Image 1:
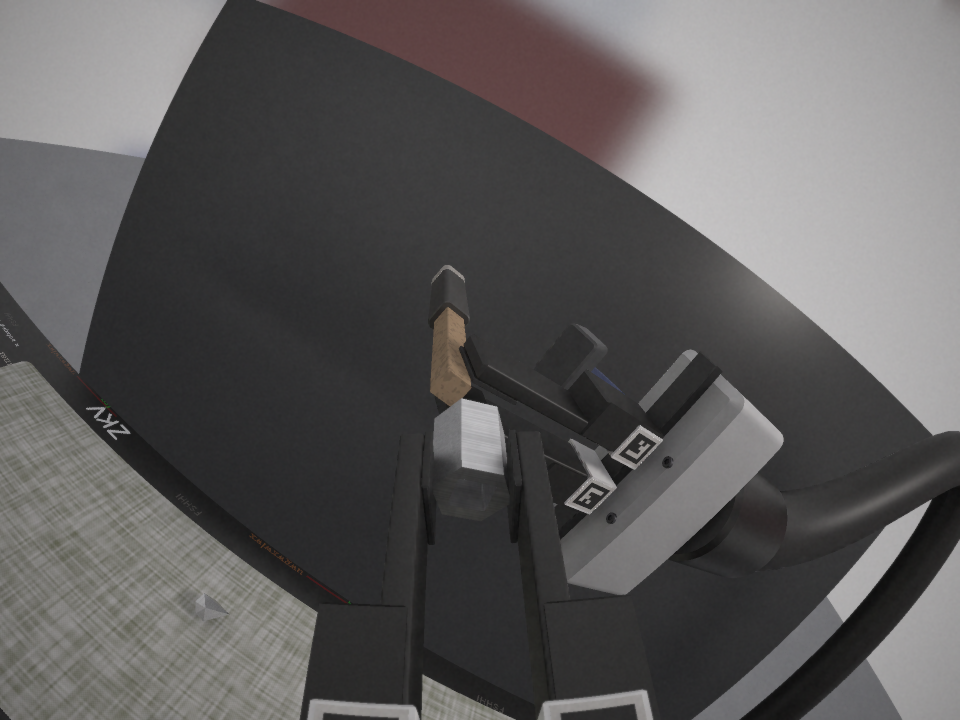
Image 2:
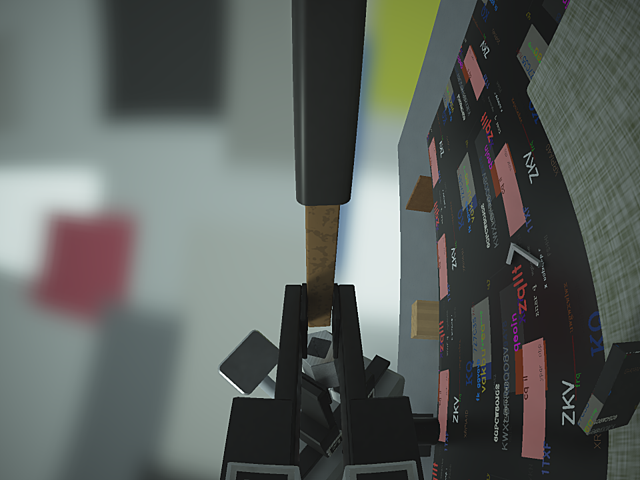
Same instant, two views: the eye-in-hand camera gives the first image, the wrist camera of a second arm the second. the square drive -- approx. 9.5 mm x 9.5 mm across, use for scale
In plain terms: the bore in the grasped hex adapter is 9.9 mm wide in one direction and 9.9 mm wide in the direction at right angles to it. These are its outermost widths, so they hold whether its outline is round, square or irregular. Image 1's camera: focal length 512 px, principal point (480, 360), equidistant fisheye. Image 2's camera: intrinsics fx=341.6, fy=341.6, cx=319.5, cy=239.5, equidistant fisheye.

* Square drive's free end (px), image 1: (450, 389)
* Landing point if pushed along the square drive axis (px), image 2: (319, 330)
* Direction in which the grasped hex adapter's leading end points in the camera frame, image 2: [-0.14, -0.75, -0.65]
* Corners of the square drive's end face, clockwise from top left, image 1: (448, 369), (472, 387), (452, 408), (429, 391)
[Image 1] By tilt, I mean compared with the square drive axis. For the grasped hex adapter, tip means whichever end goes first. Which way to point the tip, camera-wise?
Away from the camera.
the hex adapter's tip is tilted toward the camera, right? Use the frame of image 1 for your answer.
yes
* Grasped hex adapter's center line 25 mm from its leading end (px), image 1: (471, 490)
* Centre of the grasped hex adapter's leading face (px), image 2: (318, 347)
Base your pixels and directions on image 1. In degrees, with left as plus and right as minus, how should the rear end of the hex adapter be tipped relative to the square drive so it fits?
-2°
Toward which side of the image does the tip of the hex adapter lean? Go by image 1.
Right
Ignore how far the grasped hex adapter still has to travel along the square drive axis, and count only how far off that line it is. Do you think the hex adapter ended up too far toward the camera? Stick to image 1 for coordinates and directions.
No
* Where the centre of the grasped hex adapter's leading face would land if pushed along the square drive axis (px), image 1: (467, 400)
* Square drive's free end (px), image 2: (318, 317)
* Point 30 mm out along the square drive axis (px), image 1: (452, 439)
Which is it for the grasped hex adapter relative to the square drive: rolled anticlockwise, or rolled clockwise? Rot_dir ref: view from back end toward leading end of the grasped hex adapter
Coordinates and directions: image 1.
Anticlockwise
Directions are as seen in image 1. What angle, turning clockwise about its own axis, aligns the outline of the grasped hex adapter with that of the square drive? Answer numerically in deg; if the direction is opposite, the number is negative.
24
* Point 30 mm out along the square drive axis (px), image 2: (317, 348)
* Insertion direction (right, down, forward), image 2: [0.02, -0.70, -0.71]
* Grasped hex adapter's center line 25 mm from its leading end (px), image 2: (325, 371)
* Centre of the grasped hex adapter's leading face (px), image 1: (469, 426)
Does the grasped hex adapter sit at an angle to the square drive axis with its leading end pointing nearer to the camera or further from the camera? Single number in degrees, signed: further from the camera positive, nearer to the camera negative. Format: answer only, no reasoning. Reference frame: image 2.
5
